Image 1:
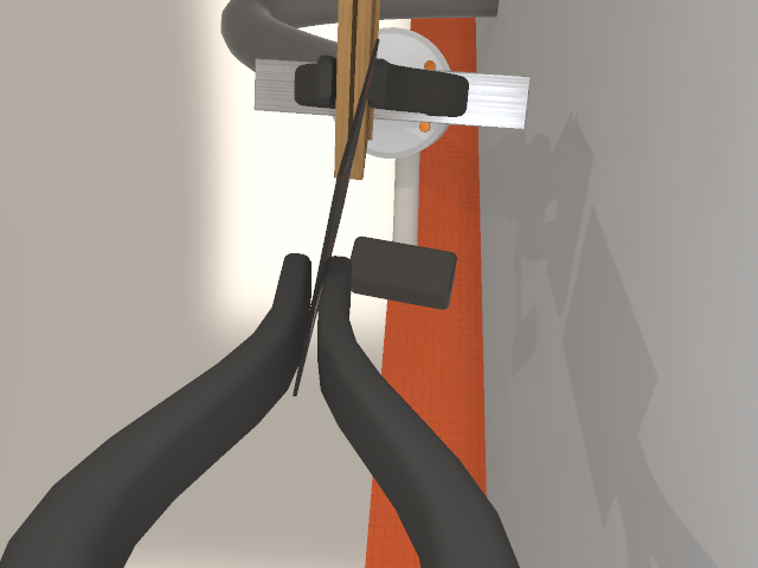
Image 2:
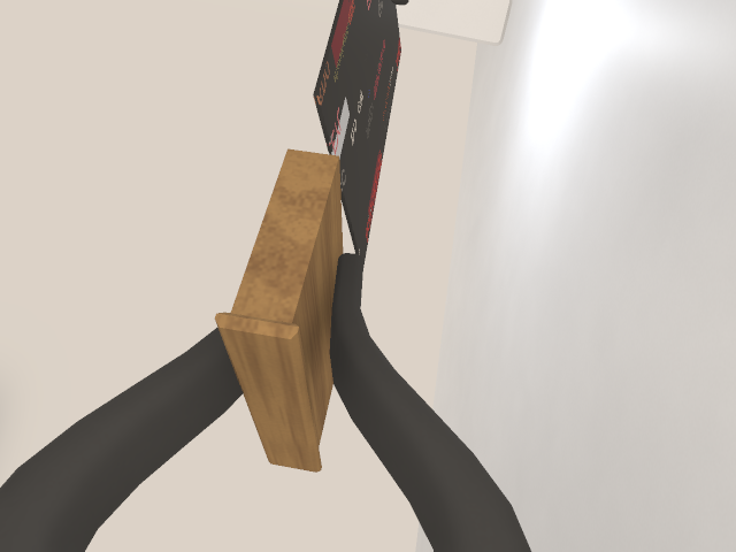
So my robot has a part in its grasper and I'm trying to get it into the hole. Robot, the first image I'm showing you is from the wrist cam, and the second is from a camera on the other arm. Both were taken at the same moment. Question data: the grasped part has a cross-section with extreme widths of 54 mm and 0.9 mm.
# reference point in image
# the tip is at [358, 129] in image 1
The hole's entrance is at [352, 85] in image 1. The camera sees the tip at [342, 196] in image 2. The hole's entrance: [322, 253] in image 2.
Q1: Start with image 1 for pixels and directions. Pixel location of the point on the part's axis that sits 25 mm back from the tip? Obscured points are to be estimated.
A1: [349, 165]
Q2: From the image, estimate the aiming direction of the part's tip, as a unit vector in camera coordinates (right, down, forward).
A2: [0.08, -0.58, 0.81]
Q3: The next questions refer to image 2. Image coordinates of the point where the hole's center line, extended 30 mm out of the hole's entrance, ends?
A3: [349, 155]
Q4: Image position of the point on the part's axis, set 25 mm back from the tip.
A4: [359, 116]
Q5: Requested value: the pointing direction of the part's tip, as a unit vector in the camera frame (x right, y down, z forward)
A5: [-0.14, 0.82, -0.55]
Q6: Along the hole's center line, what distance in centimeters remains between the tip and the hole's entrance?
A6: 0.8 cm
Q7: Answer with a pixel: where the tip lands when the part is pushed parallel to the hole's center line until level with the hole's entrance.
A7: [334, 225]
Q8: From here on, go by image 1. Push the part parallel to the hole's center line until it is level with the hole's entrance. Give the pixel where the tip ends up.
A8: [360, 119]
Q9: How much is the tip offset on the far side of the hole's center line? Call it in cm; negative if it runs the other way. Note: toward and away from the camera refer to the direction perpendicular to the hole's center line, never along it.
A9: 1.0
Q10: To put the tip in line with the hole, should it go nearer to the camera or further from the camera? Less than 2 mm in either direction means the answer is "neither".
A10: Nearer
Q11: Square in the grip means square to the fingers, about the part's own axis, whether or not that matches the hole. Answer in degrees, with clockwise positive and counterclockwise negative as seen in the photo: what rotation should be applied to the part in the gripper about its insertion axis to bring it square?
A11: -9°
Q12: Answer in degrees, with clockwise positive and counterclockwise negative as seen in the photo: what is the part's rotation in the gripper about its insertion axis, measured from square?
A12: +9°
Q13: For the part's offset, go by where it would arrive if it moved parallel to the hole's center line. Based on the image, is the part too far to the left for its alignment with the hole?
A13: No
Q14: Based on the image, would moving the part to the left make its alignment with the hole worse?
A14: No
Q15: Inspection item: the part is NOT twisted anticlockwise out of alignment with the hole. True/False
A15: True
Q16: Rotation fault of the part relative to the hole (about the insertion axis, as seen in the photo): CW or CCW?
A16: CW
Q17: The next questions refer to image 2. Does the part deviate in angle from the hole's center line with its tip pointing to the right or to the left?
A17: Right
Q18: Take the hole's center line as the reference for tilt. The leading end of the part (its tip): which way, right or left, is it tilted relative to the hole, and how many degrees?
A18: Right, 2°
